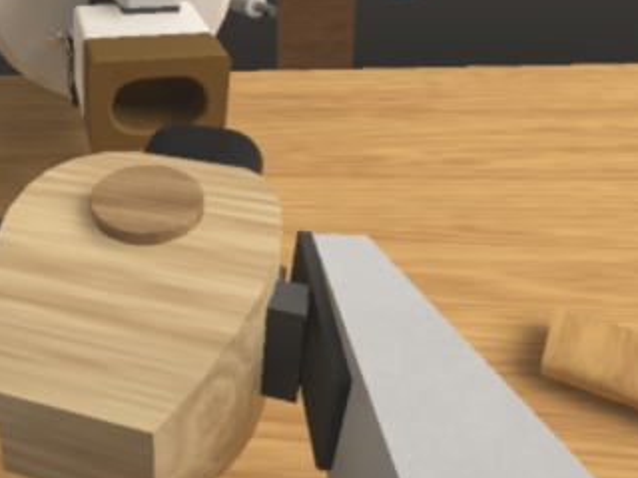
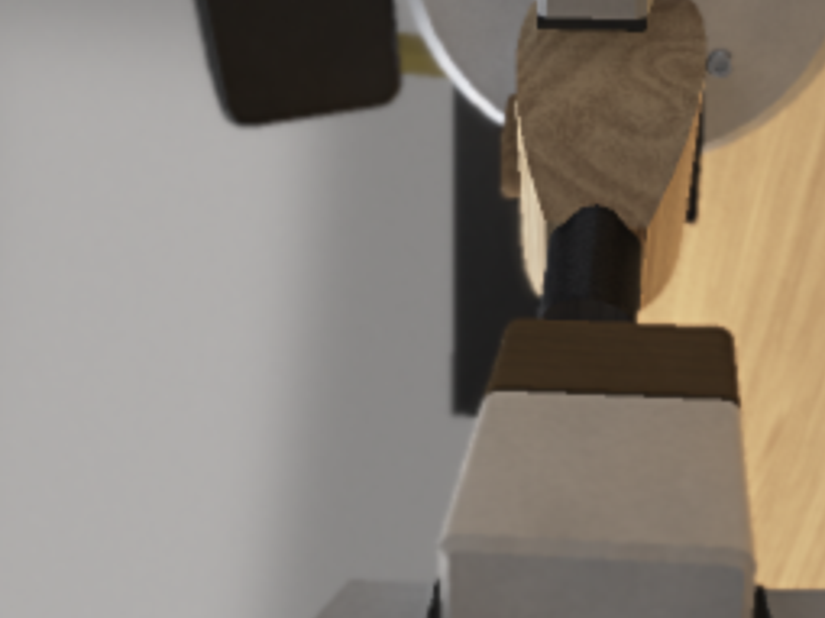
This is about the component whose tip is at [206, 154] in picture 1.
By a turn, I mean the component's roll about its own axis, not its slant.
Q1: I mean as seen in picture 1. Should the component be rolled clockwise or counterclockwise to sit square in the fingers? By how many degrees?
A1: clockwise, 3°

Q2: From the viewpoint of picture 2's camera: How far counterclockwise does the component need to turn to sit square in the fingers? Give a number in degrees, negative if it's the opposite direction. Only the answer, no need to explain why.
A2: 3

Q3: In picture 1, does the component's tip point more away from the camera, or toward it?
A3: away

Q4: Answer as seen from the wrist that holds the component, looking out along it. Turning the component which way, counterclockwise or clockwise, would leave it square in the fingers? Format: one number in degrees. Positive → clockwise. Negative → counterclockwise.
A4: 3

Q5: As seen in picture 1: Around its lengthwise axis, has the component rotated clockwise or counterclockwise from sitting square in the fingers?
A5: counterclockwise
